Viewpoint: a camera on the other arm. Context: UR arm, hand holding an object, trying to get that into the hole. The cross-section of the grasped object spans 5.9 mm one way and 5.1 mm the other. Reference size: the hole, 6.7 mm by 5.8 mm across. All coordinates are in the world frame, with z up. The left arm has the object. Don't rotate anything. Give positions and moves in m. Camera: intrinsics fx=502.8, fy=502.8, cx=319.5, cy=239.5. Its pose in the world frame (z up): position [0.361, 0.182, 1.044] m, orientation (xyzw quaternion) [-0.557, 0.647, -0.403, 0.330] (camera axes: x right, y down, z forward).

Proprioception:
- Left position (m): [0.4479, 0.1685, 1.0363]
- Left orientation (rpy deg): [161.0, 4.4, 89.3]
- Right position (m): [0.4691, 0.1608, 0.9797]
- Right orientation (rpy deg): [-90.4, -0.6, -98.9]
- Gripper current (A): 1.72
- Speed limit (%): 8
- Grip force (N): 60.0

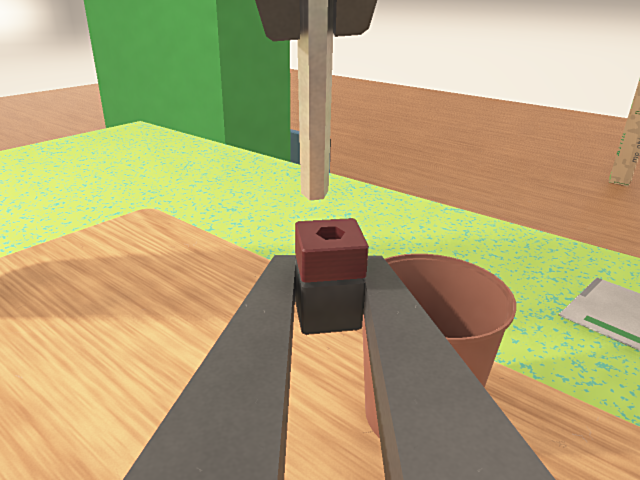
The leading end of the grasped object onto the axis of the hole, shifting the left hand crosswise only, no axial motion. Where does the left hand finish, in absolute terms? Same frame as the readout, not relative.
[0.4478, 0.1648, 1.0363]
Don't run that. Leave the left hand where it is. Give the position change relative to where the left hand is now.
[0.0000, 0.0000, 0.0000]
